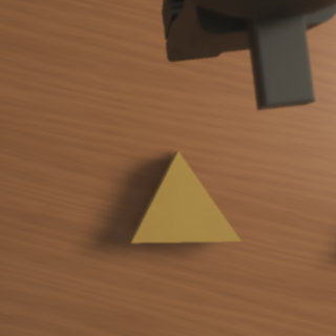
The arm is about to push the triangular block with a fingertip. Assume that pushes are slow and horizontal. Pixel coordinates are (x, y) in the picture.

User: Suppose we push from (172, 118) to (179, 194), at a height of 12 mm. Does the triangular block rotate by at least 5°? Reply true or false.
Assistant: false
